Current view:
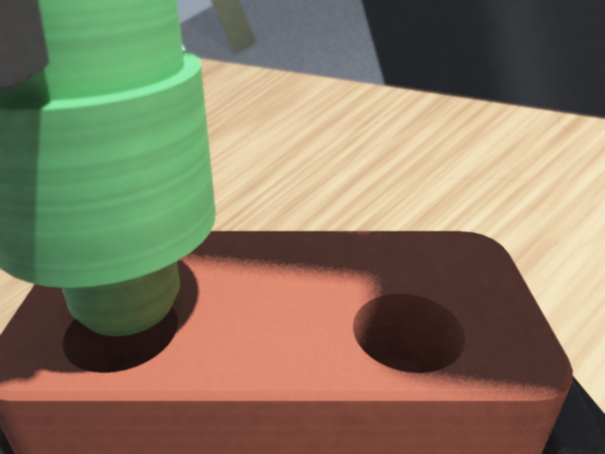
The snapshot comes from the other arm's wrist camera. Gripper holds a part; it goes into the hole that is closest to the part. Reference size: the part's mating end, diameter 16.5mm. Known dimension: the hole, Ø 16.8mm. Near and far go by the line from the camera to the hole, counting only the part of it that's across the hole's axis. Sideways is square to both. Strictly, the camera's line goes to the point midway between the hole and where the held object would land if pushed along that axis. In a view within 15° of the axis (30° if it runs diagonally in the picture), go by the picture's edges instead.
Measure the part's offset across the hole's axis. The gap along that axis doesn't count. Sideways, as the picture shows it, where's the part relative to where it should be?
Too far right
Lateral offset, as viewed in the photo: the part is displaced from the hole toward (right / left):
Right
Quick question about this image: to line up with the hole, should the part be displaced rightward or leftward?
It should be displaced leftward.
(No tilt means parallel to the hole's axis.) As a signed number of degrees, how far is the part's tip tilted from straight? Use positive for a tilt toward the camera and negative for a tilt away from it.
+1.6°
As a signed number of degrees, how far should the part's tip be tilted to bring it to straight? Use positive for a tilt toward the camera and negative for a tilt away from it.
-1.6°
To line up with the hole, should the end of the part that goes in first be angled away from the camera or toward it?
away
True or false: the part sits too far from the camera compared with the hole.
True
